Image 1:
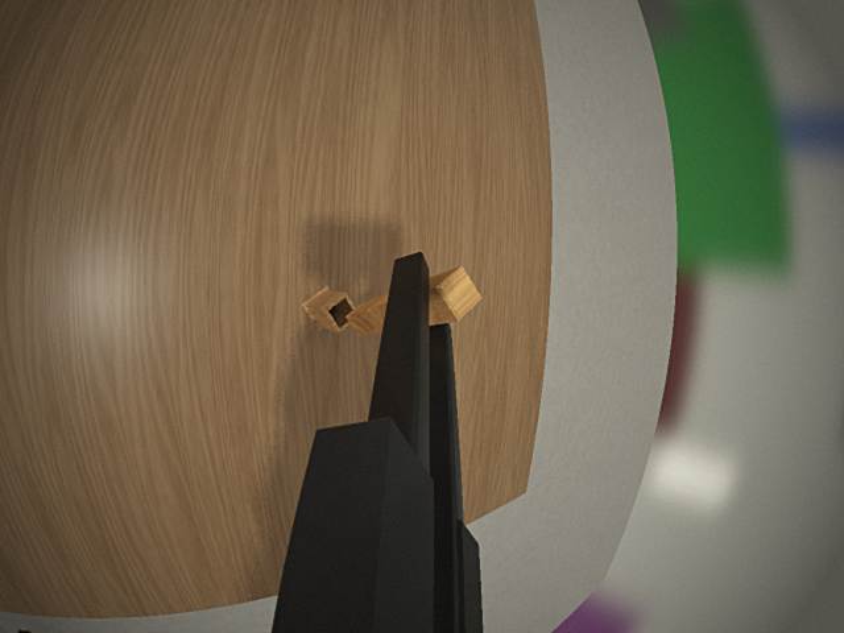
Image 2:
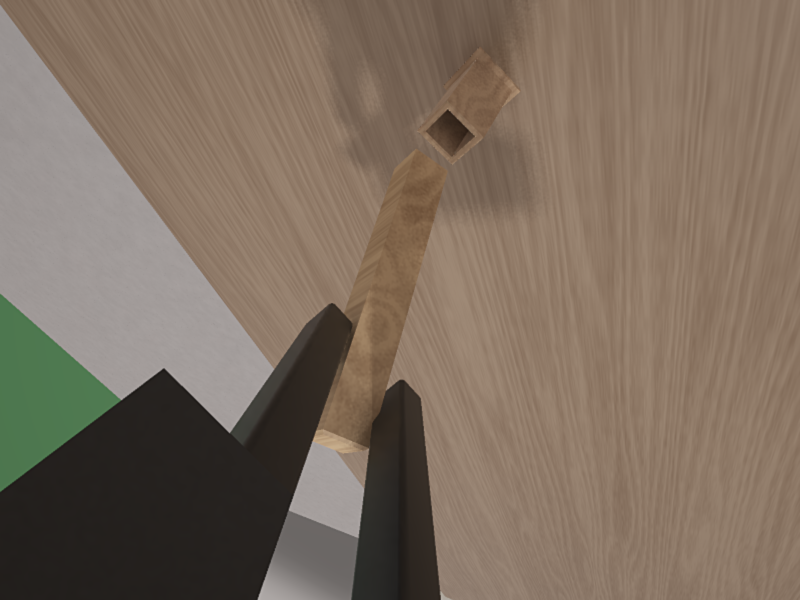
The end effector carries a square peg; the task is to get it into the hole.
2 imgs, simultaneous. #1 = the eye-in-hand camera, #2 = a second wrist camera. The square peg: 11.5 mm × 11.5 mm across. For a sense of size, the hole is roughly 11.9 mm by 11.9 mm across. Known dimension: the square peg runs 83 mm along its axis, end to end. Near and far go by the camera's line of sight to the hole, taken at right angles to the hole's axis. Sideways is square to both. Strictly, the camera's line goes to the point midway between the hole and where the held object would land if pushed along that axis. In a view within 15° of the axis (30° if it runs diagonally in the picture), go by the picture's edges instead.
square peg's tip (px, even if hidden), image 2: (421, 167)
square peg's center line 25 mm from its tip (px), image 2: (400, 234)
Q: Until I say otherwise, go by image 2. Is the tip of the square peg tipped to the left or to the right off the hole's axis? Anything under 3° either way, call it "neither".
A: left
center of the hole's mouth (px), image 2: (449, 134)
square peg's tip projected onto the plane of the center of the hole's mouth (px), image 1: (344, 314)
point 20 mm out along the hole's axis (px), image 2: (425, 170)
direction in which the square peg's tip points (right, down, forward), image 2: [0.25, -0.84, 0.47]
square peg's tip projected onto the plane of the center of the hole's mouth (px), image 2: (445, 132)
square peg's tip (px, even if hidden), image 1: (360, 319)
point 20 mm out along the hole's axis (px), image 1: (358, 317)
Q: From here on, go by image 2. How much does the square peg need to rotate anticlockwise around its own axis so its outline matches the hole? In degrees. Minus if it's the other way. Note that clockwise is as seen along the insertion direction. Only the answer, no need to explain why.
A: 1
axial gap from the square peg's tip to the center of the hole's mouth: 20 mm
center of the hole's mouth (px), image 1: (342, 313)
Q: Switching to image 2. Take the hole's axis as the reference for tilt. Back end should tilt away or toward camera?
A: toward
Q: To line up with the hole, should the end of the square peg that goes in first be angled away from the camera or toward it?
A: away
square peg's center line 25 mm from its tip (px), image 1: (380, 313)
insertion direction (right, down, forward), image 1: [-0.57, -0.11, 0.81]
